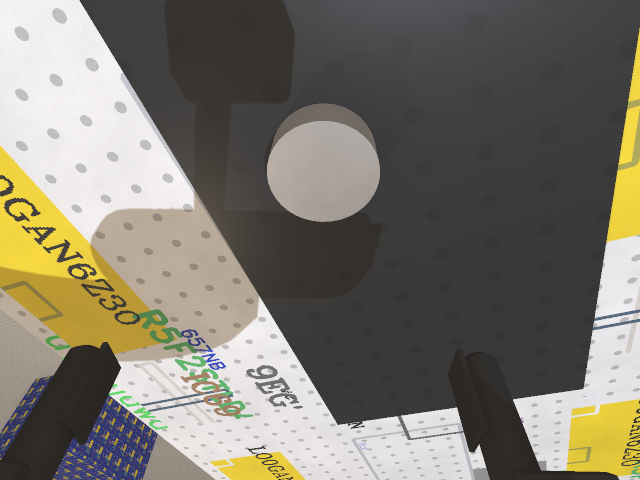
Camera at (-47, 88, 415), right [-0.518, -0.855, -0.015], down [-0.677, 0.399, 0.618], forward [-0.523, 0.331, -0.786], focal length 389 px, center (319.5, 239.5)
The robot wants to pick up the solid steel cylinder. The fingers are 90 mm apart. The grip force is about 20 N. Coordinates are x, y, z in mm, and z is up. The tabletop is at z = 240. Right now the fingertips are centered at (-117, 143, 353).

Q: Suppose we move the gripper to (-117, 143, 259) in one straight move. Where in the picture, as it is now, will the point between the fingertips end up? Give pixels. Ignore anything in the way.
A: (301, 182)

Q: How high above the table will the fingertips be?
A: 19 mm

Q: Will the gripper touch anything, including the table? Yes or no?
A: No

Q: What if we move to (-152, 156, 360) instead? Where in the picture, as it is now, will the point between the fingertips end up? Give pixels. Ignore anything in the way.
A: (311, 449)

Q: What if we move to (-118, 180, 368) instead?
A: (166, 450)

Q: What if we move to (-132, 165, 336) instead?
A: (257, 357)

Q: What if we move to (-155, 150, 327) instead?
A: (331, 357)

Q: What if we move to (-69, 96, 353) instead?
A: (351, 113)

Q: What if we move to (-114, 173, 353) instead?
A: (192, 383)

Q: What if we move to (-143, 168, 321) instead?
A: (276, 341)

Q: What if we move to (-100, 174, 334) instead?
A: (173, 306)
